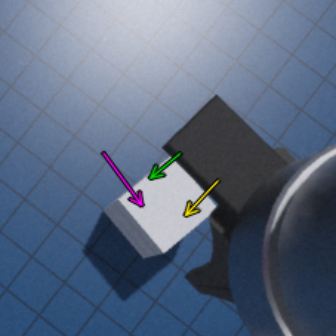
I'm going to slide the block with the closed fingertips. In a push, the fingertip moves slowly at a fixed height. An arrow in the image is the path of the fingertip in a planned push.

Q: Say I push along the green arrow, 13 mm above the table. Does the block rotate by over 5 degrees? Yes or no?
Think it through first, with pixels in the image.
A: The push goes from (180, 153) to (150, 177).
In the image, it goes mostly left.
The center of mass is at (157, 209). Projected to the push's height, it's at (151, 211).
The push's line passes above the center of mass.
Pushing left, above the center of mass, turns it counterclockwise.
Answer: Yes
